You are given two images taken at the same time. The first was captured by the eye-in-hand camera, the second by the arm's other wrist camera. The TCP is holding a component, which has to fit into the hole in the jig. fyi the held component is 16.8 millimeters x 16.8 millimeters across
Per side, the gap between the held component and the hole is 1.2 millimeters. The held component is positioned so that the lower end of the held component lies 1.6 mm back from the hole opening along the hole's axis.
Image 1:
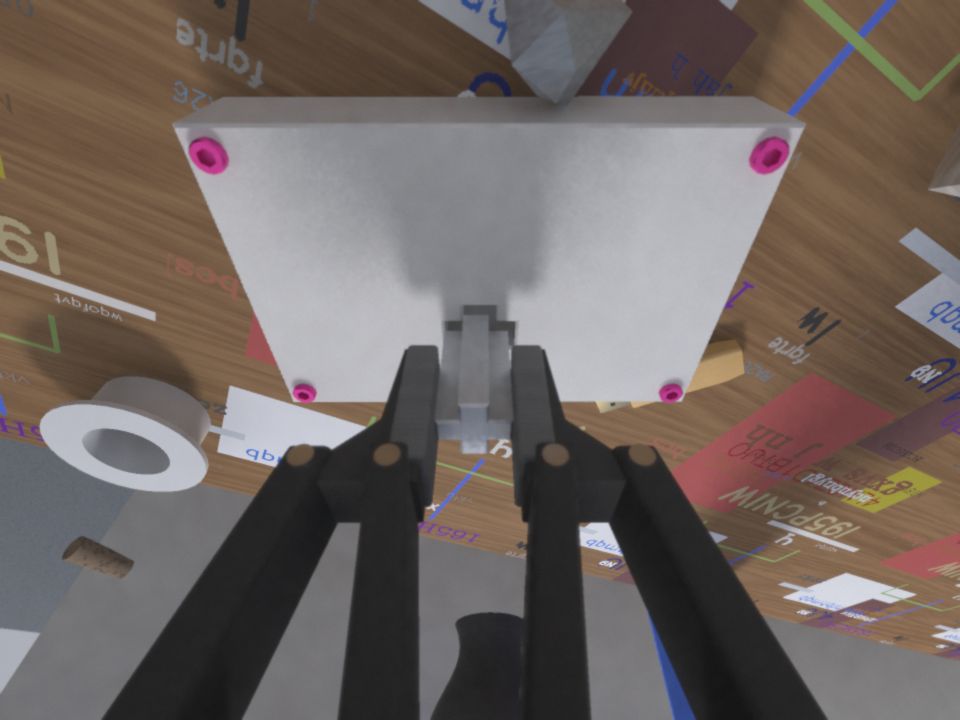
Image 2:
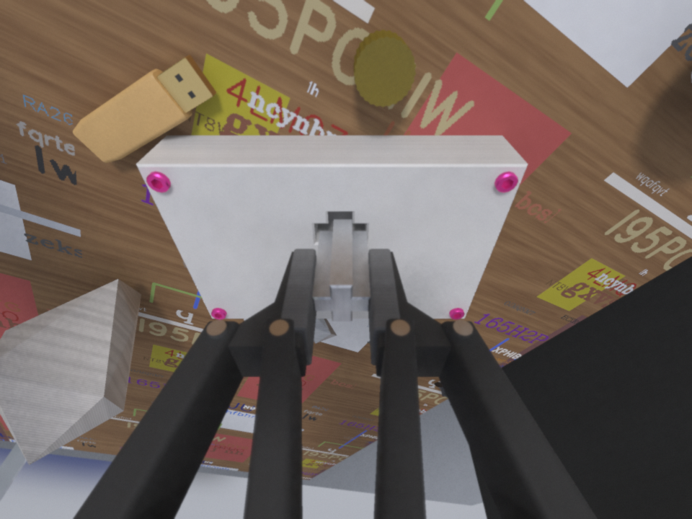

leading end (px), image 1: (476,338)
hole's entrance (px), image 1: (480,335)
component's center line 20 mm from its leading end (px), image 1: (475,392)
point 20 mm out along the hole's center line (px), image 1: (479,388)
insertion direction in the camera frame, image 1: [0.00, -0.67, 0.74]
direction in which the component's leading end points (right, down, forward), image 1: [0.00, -0.67, 0.74]
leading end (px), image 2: (343,237)
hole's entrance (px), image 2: (340,234)
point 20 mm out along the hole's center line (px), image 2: (339,272)
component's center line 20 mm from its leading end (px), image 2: (342,276)
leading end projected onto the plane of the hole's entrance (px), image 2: (343,234)
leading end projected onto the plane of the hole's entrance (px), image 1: (476,335)

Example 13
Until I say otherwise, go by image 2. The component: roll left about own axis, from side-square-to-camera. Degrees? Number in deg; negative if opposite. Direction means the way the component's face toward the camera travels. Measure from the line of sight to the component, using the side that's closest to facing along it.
2

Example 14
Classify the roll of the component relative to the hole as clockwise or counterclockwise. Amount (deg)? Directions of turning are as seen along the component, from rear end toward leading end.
0°

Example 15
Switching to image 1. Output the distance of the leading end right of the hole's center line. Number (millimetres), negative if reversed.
-1
